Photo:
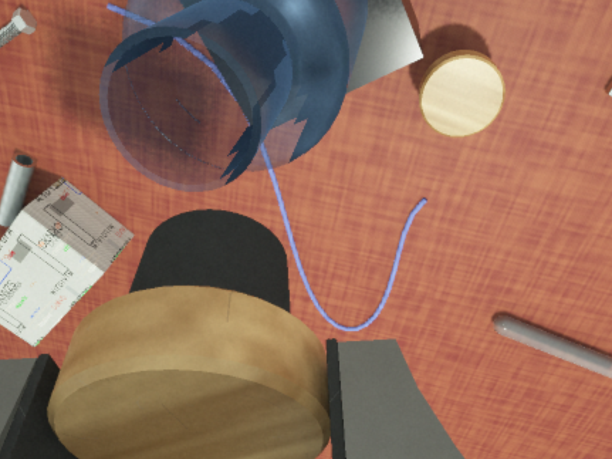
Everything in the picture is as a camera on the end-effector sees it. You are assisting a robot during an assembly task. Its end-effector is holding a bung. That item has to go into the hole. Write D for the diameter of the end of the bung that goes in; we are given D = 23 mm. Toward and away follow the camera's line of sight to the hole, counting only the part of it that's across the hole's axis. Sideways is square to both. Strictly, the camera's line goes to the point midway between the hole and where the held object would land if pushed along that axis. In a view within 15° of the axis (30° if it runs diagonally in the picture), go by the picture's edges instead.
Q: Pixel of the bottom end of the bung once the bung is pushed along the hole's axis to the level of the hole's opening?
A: (240,218)
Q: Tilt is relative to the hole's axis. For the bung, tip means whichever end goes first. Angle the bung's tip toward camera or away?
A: away
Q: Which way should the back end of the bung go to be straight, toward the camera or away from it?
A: Toward the camera, by 3.8°.
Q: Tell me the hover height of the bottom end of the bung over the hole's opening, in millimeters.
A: 14.0 mm
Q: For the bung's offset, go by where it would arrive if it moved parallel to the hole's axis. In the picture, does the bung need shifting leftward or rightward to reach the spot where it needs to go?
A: It needs shifting leftward.
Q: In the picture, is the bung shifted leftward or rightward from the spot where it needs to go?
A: It's shifted rightward.
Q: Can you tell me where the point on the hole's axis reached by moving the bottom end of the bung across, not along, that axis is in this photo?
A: (143,150)
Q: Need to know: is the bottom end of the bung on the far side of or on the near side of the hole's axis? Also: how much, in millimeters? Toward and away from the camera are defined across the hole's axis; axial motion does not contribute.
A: far side, 9.0 mm
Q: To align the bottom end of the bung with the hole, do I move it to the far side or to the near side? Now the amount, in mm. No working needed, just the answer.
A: near side, 9.0 mm
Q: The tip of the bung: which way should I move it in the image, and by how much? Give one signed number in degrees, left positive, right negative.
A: -14.6°
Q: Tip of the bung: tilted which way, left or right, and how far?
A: 14.6° to the left
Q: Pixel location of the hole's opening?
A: (179,116)
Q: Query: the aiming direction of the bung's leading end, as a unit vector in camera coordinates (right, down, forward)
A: [0.00, -0.71, 0.70]
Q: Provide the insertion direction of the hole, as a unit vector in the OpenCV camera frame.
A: [0.17, -0.55, 0.82]
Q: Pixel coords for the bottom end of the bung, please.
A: (217,263)
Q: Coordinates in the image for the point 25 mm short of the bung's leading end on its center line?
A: (195,414)
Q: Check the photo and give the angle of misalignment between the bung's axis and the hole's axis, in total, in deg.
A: 15.1°
